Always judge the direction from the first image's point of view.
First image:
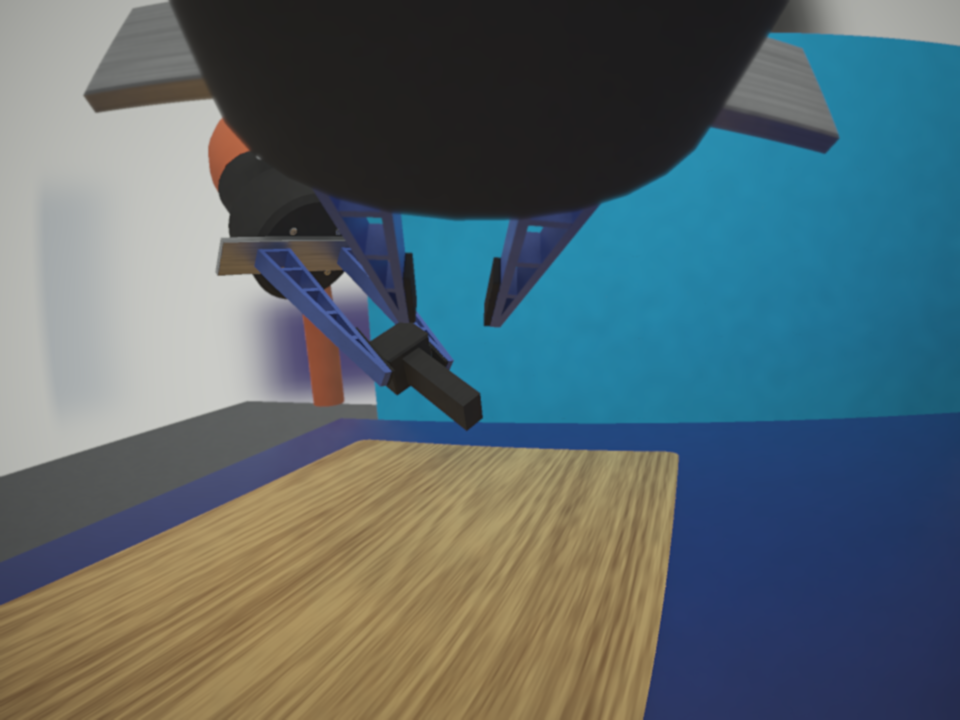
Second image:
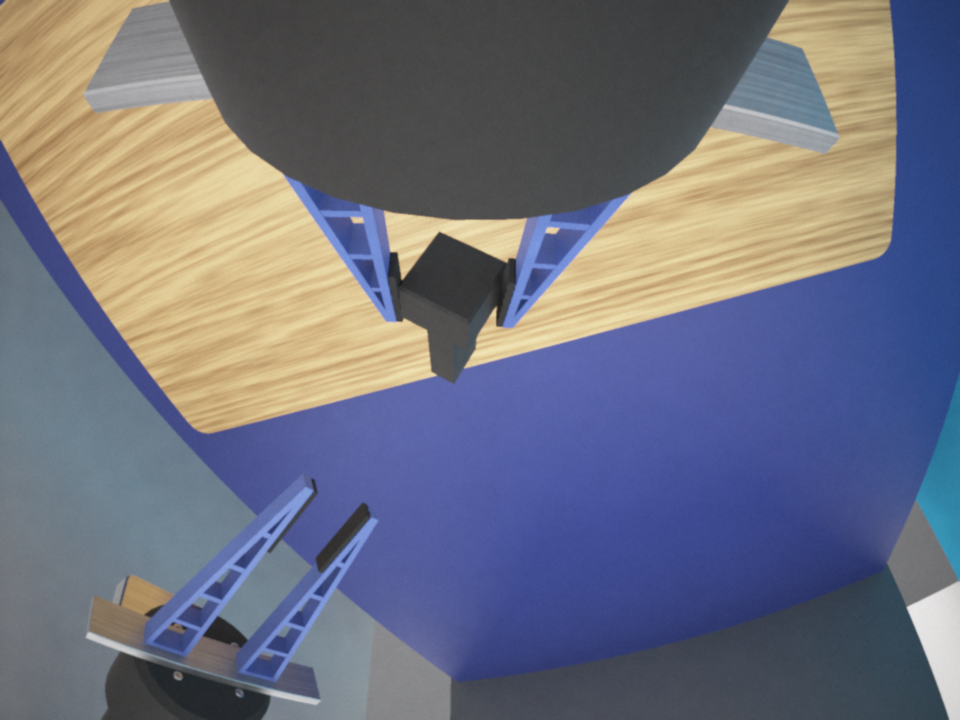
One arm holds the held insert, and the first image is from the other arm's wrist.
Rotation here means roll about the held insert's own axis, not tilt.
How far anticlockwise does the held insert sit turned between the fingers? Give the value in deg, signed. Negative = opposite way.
28

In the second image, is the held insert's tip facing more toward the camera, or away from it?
Away

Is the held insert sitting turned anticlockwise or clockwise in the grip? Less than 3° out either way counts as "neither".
Anticlockwise

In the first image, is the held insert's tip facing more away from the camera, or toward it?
Toward
